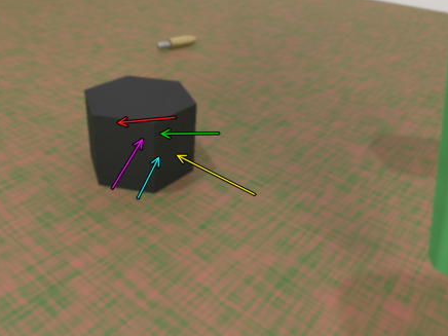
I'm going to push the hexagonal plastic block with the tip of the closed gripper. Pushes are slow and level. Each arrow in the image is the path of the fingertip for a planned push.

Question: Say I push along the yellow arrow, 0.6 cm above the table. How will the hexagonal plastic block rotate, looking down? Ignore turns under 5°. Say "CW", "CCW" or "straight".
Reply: CCW
